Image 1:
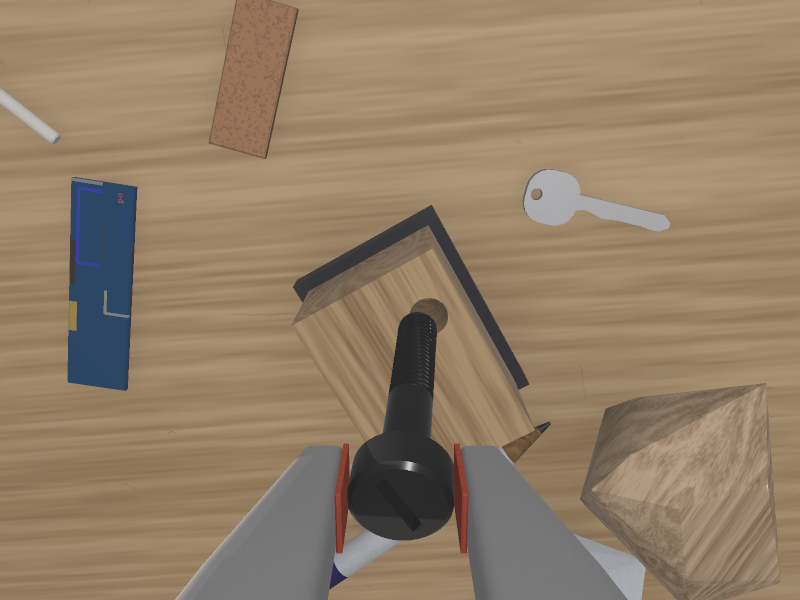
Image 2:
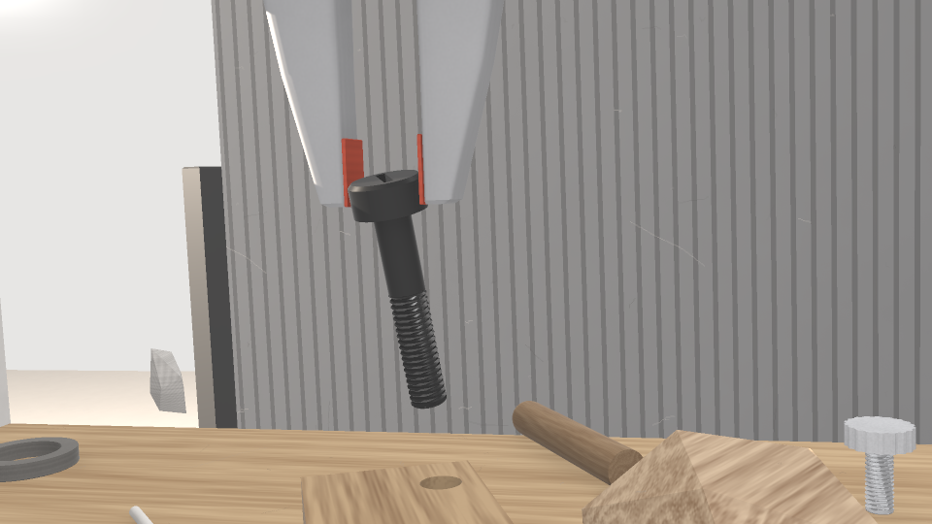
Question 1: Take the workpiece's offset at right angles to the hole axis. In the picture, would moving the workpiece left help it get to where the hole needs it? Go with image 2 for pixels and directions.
No
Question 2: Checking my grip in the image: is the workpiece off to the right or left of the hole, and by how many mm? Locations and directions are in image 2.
Left, 2 mm
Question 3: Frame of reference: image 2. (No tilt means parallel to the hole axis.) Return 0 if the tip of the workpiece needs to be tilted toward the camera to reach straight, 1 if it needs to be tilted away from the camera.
0
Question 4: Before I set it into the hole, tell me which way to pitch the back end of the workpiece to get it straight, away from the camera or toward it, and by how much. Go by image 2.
Away from the camera by 10.1°
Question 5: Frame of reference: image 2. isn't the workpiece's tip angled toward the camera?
no
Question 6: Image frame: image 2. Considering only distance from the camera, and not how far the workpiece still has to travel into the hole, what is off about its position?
It is too far from the camera
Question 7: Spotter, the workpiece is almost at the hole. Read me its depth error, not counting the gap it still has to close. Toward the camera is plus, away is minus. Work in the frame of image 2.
-5 mm
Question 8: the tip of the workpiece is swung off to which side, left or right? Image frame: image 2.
right
